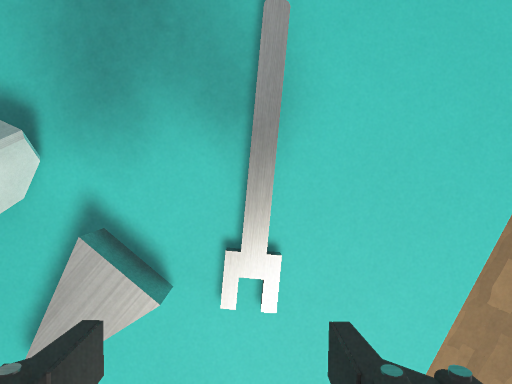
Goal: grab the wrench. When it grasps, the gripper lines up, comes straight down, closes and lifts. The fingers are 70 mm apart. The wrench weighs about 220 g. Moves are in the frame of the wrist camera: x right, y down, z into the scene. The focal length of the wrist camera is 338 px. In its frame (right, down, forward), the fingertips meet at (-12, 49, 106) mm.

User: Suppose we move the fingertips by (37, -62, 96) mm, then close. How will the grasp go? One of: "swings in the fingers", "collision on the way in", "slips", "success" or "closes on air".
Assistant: success
